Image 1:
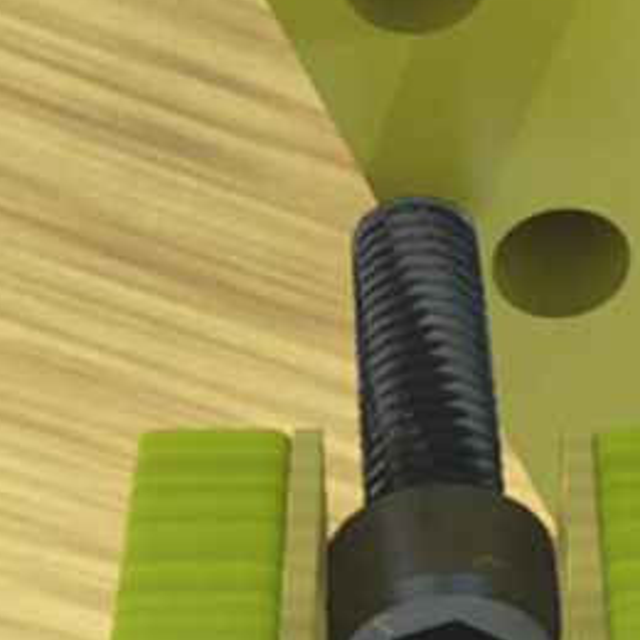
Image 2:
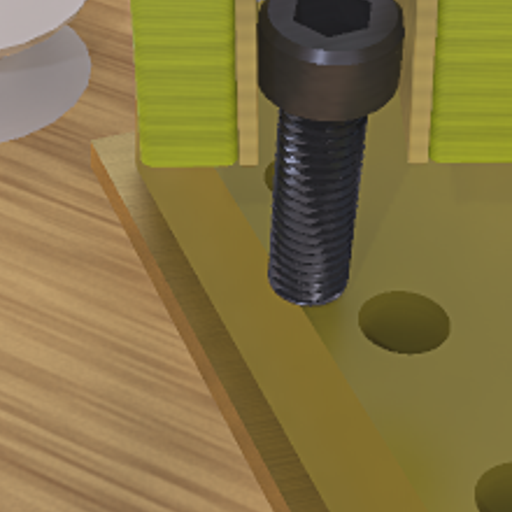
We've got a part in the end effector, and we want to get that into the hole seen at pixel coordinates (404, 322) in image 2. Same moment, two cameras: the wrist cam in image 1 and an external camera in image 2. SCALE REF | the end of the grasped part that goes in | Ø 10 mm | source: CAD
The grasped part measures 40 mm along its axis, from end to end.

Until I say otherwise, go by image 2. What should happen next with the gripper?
Swing the part's back end 3.8° away from the camera, pivoting on its tip. Shift the part 12 mm right and 3 mm toward the camera. Then push it straight in.
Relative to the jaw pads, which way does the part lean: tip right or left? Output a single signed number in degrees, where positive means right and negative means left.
-3.2
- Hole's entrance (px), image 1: (561, 264)
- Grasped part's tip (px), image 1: (414, 241)
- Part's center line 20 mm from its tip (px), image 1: (429, 432)
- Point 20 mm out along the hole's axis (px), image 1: (589, 439)
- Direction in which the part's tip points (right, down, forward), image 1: [-0.04, -0.75, 0.66]
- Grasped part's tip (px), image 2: (307, 279)
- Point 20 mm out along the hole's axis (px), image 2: (422, 192)
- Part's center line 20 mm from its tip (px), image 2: (319, 156)
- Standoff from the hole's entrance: 2 mm
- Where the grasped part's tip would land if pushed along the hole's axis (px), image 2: (306, 292)
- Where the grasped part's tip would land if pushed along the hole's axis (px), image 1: (413, 223)
